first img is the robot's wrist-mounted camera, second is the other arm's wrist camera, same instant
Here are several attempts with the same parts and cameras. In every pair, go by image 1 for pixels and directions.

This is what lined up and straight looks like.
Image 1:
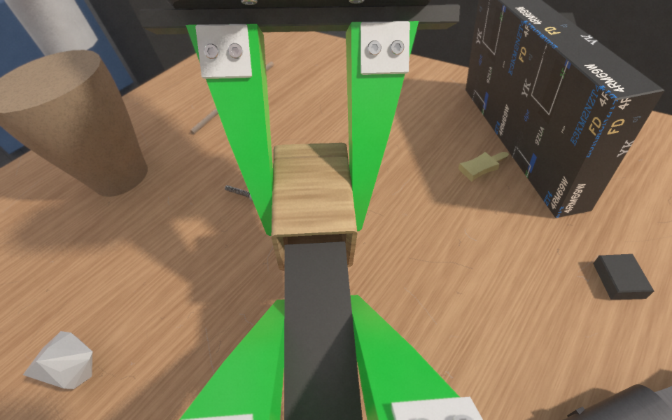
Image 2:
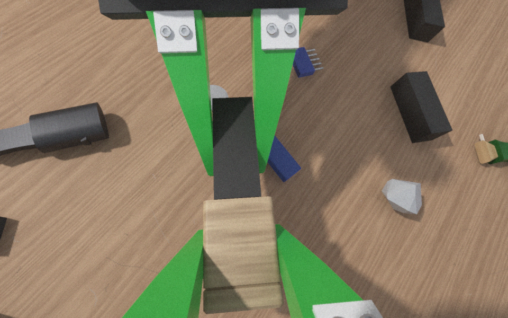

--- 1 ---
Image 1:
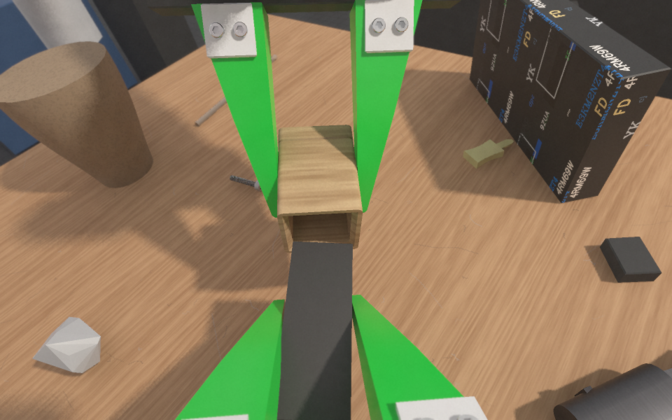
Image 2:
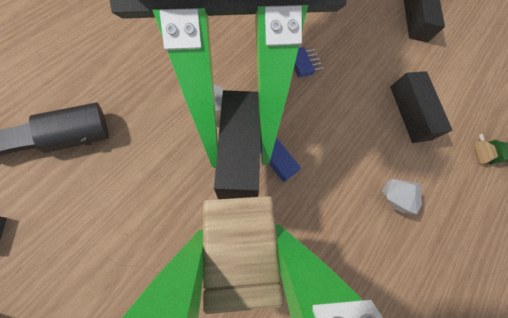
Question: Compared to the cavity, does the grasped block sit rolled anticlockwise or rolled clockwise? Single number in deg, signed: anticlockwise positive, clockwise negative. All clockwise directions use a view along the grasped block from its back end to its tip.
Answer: -1
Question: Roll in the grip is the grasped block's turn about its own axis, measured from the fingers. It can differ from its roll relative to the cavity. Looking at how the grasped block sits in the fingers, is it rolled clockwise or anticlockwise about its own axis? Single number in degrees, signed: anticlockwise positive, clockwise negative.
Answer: 0
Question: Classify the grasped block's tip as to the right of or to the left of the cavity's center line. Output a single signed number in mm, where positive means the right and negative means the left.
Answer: +0.2
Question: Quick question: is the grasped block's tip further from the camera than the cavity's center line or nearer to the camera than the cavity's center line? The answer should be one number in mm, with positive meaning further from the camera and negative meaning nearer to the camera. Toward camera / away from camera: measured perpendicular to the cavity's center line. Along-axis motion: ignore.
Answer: +5.0
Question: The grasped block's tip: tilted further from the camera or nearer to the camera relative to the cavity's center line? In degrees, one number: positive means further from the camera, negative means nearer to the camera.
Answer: +3
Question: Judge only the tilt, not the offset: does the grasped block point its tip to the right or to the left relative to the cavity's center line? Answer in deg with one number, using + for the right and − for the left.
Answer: +6
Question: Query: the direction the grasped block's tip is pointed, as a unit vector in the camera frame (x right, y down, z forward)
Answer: [0.04, -0.80, 0.60]

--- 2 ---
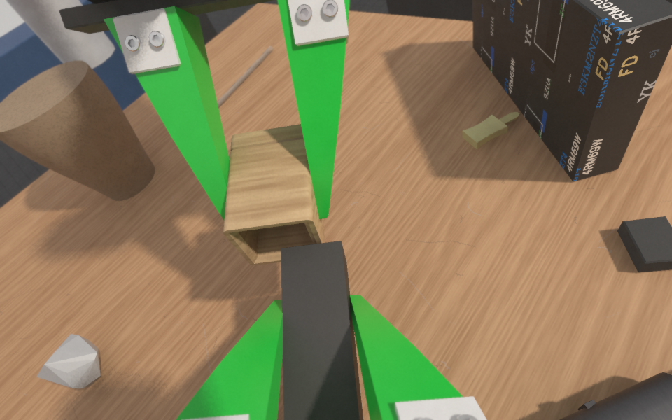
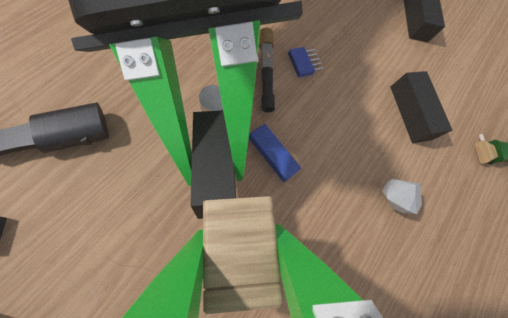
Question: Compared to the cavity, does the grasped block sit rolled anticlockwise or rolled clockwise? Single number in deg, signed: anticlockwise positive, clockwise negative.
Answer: -1
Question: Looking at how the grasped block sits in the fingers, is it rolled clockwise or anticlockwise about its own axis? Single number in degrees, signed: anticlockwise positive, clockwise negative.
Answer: +8
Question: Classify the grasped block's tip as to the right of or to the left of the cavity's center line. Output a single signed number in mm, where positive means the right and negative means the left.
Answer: +14.2
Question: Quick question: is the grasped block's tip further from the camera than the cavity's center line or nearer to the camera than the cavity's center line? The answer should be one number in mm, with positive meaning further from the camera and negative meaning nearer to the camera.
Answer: +7.0
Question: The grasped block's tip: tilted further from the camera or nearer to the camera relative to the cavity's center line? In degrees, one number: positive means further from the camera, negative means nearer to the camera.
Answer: -3
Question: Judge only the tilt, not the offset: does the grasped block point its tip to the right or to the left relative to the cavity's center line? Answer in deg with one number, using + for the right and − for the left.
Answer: -1
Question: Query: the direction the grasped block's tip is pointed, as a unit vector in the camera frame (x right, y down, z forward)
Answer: [-0.09, -0.88, 0.47]
